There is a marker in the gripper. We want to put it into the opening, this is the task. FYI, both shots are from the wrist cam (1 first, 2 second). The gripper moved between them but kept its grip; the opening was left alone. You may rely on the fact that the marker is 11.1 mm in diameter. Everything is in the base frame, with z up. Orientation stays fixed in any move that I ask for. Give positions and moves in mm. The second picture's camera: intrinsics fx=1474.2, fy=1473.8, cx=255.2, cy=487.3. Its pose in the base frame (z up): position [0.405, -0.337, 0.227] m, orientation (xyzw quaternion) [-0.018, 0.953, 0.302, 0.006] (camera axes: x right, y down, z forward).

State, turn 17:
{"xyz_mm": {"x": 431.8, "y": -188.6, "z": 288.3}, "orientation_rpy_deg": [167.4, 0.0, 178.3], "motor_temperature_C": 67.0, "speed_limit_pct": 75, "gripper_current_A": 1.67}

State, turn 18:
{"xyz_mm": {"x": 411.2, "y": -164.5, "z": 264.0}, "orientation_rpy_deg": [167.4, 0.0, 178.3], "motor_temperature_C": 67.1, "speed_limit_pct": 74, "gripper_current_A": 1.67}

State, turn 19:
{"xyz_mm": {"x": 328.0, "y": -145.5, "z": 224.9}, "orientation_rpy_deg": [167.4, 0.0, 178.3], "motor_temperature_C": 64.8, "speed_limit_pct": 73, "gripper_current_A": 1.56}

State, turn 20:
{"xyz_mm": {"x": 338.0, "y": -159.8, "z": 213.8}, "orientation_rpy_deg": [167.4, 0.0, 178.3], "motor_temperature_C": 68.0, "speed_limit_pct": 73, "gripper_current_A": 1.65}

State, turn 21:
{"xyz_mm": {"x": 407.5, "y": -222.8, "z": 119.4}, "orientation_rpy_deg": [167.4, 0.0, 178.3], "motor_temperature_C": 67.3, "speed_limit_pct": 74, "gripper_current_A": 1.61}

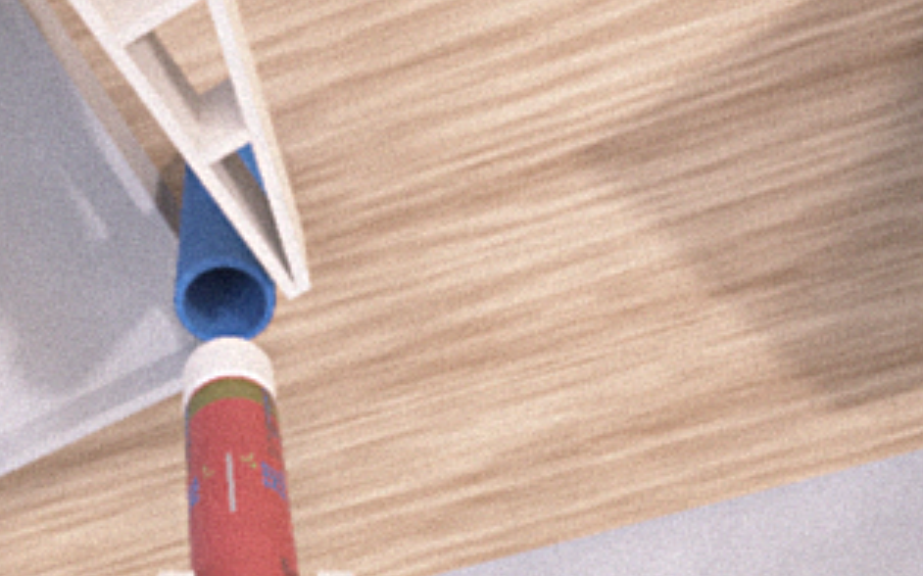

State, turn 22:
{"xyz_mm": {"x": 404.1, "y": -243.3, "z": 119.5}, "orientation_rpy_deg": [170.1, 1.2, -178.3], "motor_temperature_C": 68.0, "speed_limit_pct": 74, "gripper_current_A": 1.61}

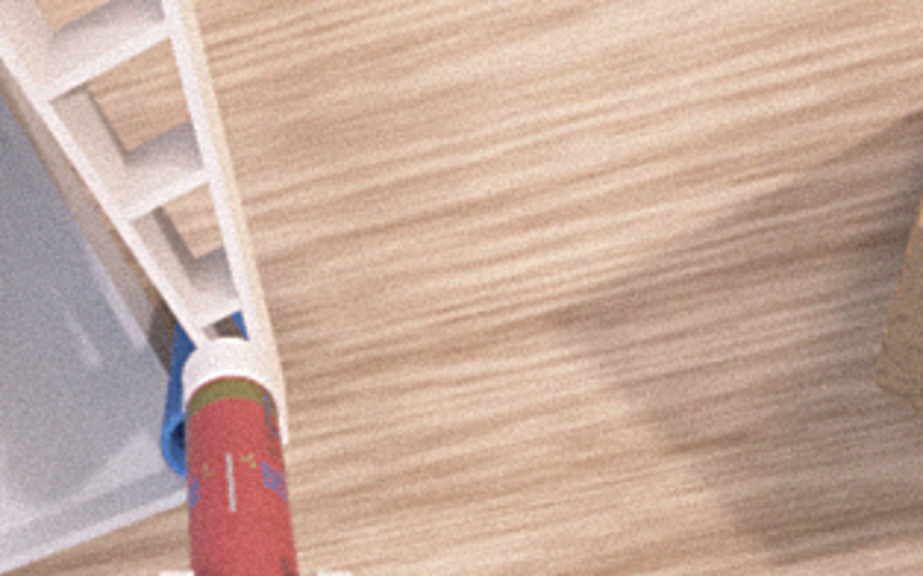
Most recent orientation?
[170.1, 1.2, -178.3]

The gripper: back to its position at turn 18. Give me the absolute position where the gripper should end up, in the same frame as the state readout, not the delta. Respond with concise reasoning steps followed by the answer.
Now at {"x": 404.1, "y": -243.3, "z": 119.5}
Move by {"x": 7.1, "y": 78.8, "z": 144.5}
x: 404.1 + 7.1 = 411.2
y: -243.3 + 78.8 = -164.5
z: 119.5 + 144.5 = 264.0
So: {"x": 411.2, "y": -164.5, "z": 264.0}

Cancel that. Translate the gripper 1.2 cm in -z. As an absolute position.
{"x": 404.1, "y": -243.3, "z": 107.5}
